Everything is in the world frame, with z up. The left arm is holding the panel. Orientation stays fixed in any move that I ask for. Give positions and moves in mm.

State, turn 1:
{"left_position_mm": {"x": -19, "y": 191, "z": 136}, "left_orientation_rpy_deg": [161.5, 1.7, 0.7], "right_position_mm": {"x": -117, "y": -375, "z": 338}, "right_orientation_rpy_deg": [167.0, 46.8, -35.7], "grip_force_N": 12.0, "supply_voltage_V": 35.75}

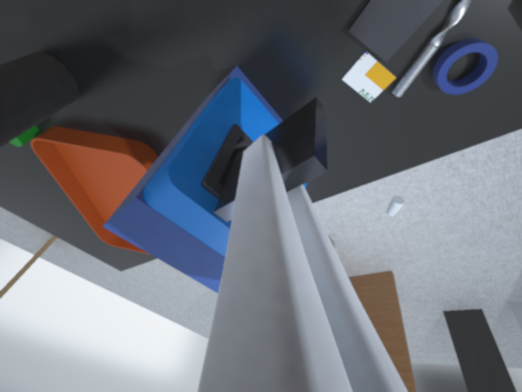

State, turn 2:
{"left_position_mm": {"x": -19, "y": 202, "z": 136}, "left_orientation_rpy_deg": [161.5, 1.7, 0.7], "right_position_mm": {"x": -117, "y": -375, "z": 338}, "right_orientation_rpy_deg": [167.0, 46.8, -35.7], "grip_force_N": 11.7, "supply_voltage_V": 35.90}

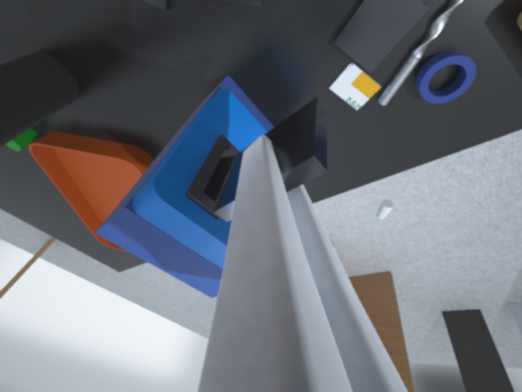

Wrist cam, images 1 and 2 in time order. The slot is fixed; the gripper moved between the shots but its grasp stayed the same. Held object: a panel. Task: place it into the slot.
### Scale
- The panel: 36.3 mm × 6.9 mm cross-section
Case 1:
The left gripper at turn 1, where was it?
{"x": -19, "y": 191, "z": 136}
